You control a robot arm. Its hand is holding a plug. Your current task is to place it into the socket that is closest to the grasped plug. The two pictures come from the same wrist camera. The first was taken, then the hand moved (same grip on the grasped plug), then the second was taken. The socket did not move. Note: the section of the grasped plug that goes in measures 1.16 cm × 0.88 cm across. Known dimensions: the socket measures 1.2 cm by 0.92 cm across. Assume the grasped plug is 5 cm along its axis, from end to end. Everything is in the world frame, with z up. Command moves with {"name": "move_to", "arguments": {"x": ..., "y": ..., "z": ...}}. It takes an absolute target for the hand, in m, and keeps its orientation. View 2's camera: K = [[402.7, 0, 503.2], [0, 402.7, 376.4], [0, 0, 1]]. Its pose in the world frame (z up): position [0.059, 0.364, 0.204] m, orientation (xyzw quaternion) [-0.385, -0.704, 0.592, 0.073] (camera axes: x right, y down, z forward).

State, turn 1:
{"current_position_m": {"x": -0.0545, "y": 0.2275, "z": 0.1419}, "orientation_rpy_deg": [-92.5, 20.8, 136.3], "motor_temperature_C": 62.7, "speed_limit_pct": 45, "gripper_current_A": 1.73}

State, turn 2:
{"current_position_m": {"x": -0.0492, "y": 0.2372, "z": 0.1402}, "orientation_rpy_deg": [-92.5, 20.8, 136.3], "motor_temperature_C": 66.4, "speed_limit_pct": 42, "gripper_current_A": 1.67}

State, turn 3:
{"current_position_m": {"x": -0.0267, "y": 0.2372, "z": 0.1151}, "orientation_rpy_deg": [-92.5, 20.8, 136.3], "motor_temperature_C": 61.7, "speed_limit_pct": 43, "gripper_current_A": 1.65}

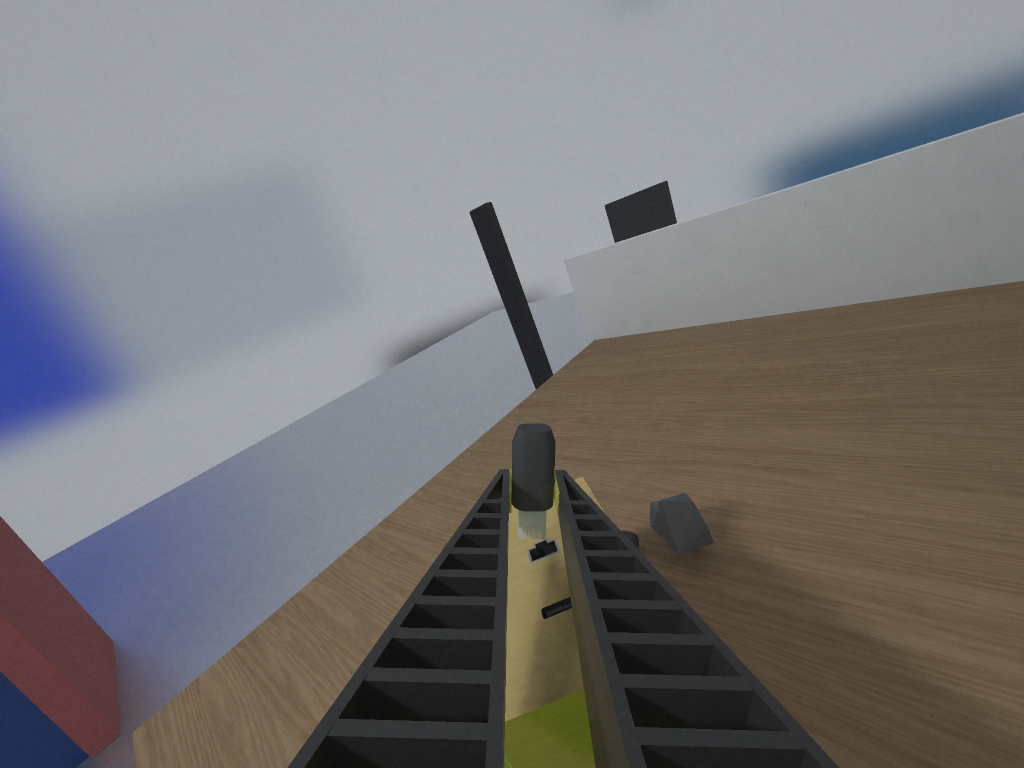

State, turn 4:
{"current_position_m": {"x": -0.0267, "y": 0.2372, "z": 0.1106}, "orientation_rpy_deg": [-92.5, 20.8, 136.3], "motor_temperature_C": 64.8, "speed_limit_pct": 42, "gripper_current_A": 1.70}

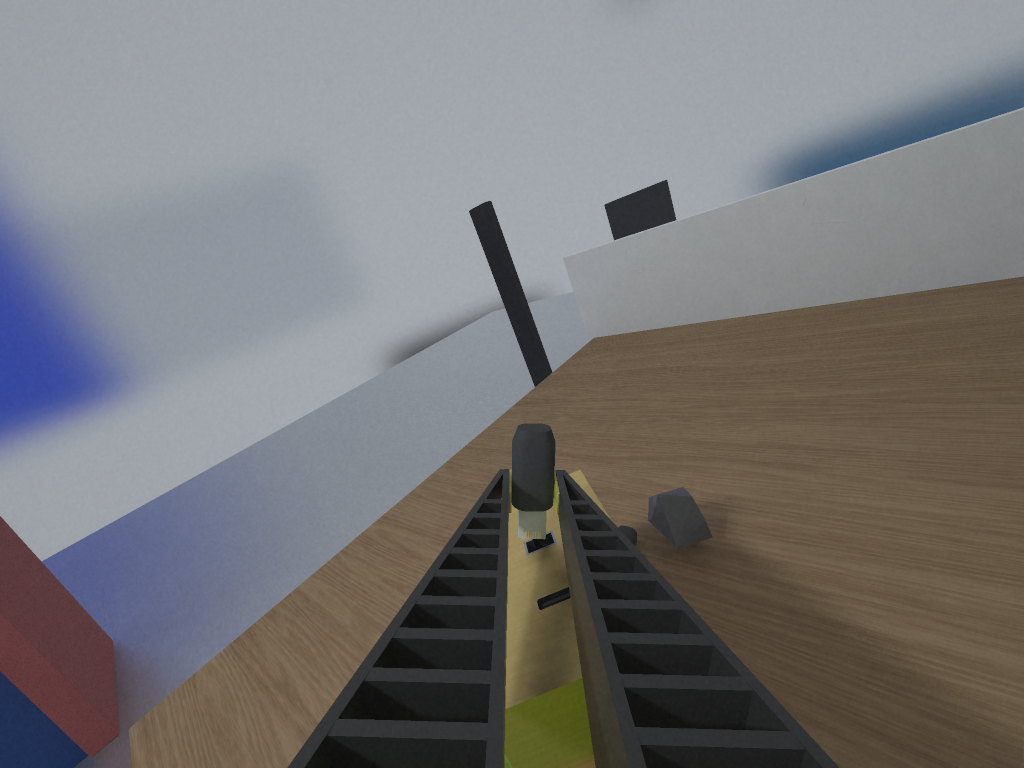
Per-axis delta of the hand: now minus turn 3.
{"x": 0.0000, "y": 0.0000, "z": -0.0045}

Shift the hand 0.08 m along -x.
{"name": "move_to", "arguments": {"x": -0.1067, "y": 0.2372, "z": 0.1106}}
